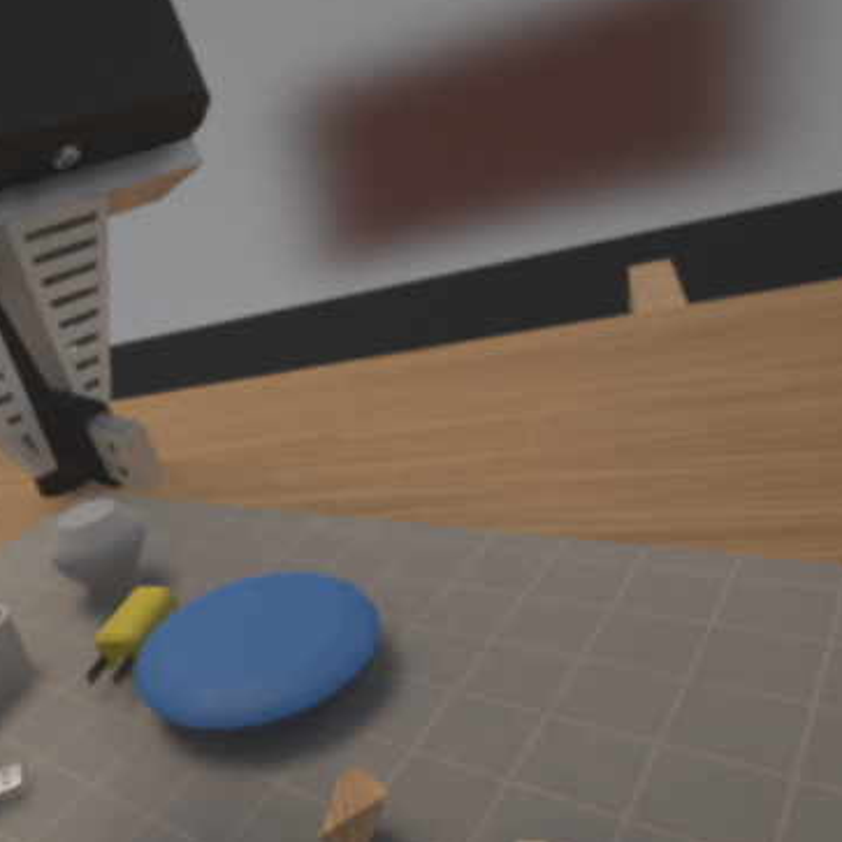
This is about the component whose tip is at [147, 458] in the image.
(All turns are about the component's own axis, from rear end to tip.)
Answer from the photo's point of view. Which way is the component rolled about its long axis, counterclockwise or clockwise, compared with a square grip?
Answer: Counterclockwise
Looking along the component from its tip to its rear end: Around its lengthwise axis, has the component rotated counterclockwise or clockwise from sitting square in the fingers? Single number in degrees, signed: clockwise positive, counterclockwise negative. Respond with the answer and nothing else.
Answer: -10
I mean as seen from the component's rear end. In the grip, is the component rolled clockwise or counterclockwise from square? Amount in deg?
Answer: Clockwise, 10°
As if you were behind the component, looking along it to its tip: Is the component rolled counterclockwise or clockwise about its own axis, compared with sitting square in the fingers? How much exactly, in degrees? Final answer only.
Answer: Clockwise, 10°
